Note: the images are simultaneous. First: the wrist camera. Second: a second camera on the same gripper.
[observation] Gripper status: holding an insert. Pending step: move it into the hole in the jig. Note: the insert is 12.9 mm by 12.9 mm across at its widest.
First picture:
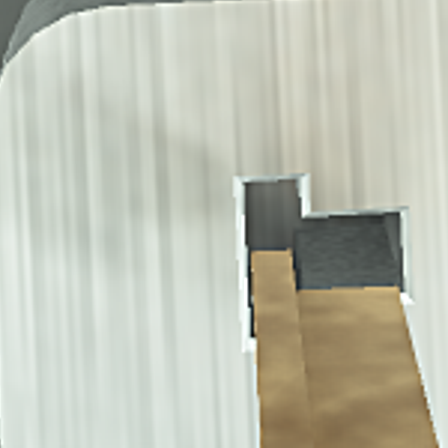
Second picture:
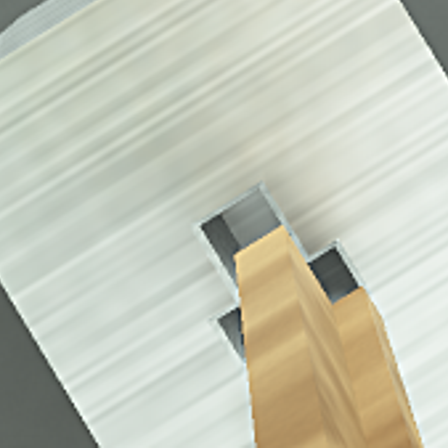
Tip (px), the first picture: (326, 319)
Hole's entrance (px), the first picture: (325, 259)
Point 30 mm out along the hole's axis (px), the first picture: (358, 416)
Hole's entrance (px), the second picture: (266, 269)
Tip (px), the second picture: (292, 293)
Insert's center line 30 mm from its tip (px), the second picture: (321, 441)
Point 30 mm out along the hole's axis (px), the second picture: (285, 398)
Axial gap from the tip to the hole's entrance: 8 mm
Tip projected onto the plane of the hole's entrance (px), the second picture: (287, 264)
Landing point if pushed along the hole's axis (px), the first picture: (319, 282)
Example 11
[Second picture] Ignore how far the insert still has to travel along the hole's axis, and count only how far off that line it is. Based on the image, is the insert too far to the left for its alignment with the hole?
No
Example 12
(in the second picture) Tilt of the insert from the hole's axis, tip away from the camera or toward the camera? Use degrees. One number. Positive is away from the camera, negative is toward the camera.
-1
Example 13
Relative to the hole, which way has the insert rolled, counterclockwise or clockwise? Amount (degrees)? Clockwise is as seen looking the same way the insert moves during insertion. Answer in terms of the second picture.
0°
